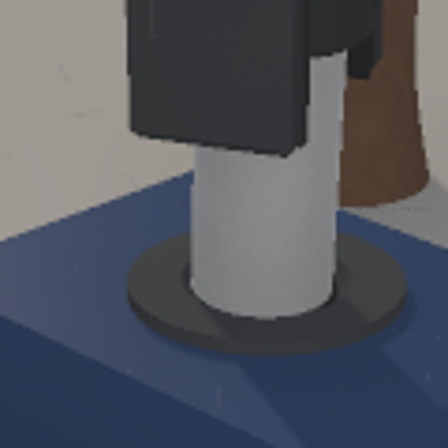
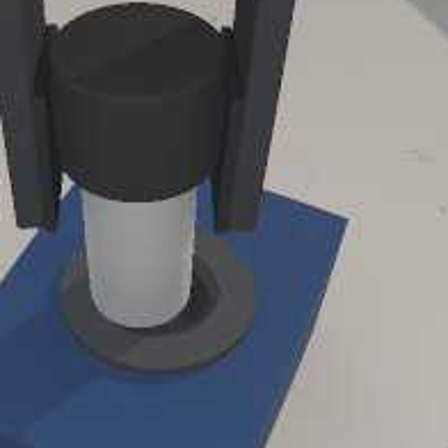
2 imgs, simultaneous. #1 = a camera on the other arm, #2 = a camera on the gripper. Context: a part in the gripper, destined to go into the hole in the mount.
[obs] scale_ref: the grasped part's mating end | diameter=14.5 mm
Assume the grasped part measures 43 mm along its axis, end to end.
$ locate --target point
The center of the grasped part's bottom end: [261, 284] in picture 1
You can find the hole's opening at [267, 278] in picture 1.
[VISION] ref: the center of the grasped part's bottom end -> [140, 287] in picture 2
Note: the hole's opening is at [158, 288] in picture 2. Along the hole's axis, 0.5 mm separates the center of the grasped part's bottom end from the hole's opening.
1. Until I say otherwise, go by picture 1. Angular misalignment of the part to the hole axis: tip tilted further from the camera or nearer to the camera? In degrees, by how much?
2.1 deg further

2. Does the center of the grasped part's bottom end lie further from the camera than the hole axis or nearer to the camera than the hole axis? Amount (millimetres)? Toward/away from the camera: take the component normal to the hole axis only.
3 mm nearer

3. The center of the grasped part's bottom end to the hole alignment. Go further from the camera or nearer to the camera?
further
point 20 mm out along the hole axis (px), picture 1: [268, 92]
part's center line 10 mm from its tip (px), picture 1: [265, 194]
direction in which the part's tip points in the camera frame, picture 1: [-0.07, 0.86, 0.51]
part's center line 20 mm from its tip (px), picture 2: [139, 192]
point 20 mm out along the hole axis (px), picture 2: [163, 188]
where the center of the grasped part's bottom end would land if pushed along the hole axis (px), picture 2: [140, 289]
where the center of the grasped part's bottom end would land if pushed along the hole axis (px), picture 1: [261, 288]
